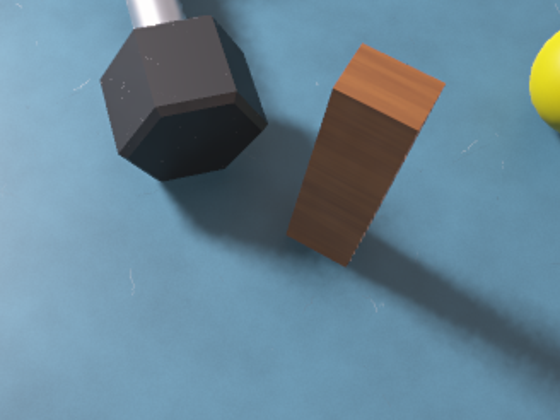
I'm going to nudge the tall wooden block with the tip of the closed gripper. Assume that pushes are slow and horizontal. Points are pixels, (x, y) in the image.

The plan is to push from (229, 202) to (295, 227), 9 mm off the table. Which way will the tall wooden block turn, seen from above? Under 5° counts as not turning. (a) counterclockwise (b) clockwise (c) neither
a
